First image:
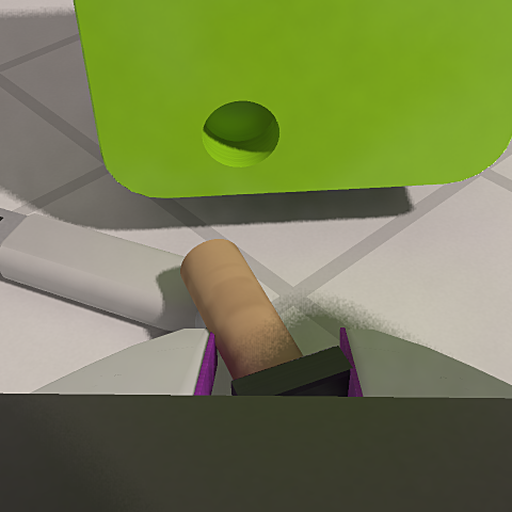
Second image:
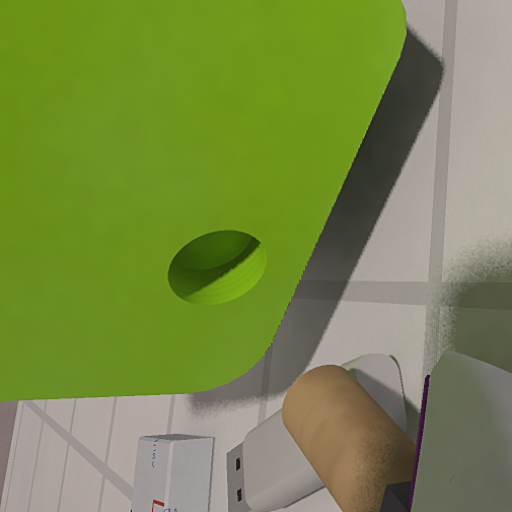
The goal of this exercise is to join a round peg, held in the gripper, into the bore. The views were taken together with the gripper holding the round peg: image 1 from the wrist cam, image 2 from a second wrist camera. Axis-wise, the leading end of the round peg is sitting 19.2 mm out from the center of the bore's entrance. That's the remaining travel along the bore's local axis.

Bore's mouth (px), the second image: [218, 268]
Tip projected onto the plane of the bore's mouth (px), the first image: [207, 192]
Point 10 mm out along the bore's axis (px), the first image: [244, 170]
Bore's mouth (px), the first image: [240, 135]

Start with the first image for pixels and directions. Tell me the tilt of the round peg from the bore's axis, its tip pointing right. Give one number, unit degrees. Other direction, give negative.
-18.8
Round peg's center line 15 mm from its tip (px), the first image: [244, 326]
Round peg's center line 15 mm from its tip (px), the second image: [369, 464]
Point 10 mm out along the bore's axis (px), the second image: [233, 316]

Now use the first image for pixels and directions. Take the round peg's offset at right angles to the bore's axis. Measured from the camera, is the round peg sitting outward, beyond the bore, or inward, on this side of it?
Outward

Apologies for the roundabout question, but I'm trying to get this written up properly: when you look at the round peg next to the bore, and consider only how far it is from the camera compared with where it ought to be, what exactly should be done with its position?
Move it closer to the camera
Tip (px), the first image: [210, 264]
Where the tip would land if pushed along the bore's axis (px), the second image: [282, 305]

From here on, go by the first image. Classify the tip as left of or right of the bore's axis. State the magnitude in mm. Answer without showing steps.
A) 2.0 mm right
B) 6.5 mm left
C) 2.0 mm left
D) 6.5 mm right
B

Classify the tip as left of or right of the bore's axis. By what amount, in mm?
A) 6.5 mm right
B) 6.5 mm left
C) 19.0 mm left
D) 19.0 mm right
B

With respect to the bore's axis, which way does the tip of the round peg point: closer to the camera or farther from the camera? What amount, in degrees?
0.3° farther
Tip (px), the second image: [319, 401]

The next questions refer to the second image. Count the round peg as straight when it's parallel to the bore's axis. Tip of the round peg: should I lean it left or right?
Right.

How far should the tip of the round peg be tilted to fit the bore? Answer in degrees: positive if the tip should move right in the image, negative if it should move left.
+9.4°
